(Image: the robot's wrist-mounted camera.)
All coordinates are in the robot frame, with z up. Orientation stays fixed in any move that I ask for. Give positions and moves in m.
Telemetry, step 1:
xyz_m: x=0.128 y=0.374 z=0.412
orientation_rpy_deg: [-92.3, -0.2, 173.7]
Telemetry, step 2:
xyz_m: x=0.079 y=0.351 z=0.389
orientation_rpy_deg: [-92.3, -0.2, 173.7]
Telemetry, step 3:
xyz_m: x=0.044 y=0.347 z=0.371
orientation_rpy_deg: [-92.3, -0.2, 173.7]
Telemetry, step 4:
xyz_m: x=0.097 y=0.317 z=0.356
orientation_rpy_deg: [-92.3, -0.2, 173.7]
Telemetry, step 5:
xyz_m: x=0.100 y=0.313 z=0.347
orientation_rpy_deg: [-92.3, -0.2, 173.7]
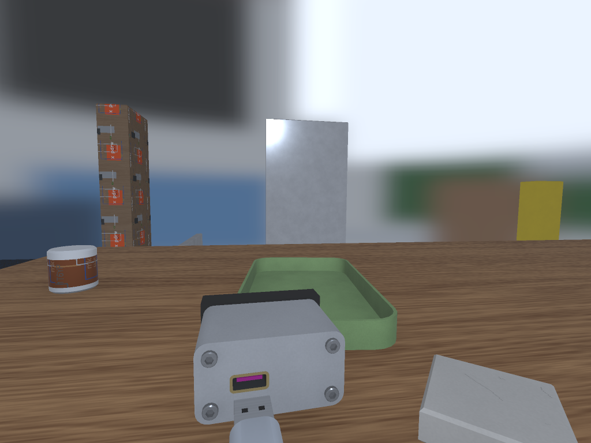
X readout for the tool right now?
0.100 m
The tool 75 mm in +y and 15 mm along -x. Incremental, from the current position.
x=-0.015 y=0.075 z=0.000
